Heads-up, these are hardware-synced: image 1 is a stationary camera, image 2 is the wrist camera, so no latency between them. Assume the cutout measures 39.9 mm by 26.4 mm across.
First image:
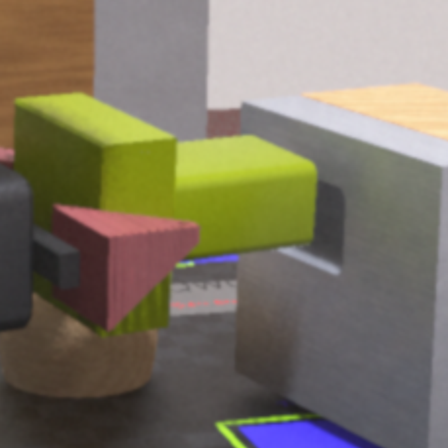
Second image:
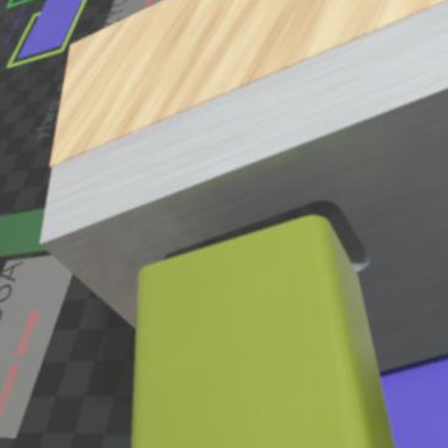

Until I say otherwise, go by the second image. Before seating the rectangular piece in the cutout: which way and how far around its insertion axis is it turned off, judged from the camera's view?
clockwise 3°
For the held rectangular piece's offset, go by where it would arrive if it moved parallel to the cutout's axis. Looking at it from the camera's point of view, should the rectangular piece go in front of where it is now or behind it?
behind
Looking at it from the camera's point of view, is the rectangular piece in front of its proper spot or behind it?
front
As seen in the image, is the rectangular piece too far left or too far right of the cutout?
Too far left
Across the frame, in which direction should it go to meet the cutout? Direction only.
right
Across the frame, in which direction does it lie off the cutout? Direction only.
left
